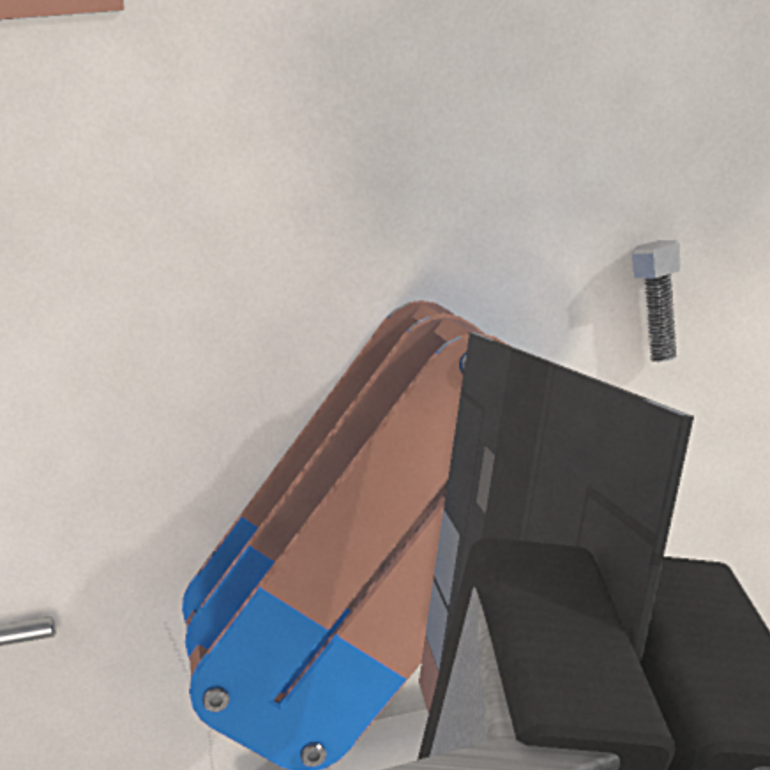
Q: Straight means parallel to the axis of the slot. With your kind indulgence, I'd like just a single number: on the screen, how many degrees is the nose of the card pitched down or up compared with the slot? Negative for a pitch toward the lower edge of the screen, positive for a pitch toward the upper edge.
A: -6°

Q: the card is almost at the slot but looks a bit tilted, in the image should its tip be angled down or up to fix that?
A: its tip should be angled up.

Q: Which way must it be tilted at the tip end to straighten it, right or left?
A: left

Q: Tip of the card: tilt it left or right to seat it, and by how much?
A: Left by 7°

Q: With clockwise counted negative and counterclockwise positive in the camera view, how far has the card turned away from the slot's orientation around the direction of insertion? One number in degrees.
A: +31°

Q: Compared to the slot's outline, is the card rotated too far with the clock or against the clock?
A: against

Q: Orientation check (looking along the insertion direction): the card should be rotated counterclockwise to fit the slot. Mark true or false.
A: False

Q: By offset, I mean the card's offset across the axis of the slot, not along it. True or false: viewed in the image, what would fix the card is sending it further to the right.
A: False

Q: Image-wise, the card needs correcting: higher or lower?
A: Lower
